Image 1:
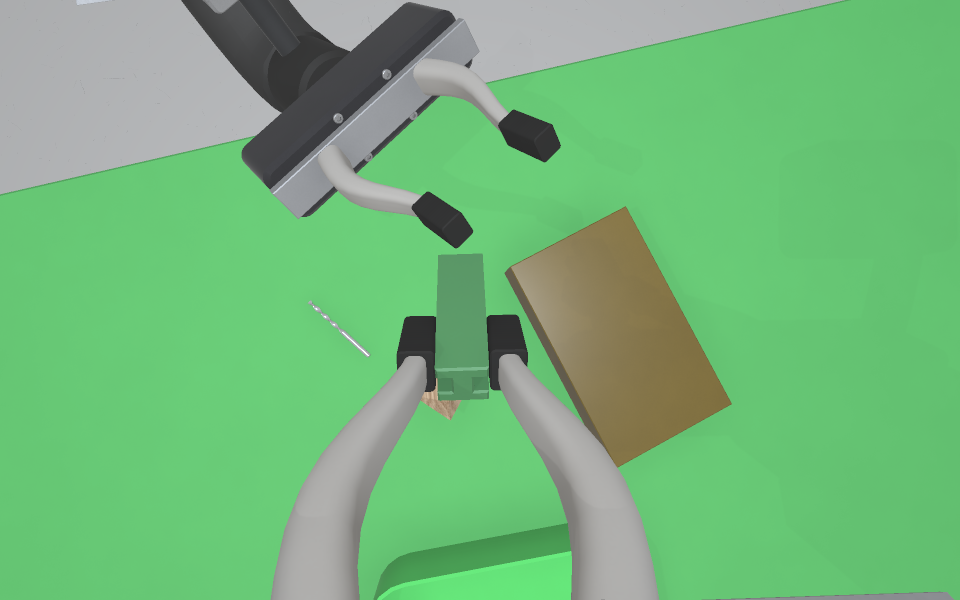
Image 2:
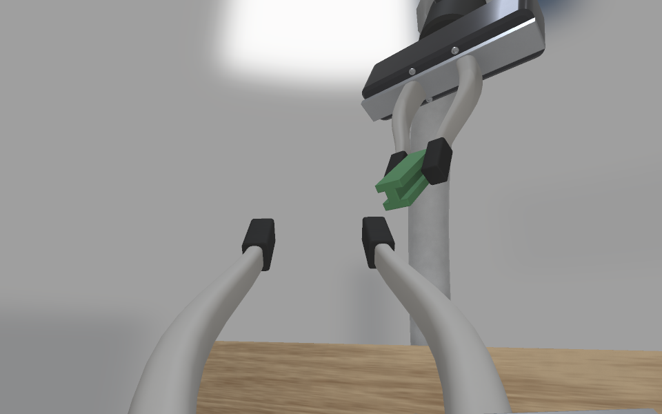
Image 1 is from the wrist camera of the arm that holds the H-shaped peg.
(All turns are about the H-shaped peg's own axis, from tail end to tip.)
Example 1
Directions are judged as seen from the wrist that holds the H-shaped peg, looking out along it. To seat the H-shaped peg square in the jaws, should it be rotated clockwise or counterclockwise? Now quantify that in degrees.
Clockwise, 1°
